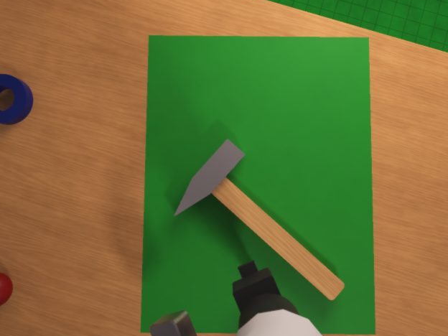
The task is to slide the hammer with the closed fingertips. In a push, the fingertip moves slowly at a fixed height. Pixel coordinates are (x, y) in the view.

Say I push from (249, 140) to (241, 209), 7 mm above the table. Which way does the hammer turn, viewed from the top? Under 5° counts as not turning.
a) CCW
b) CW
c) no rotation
b
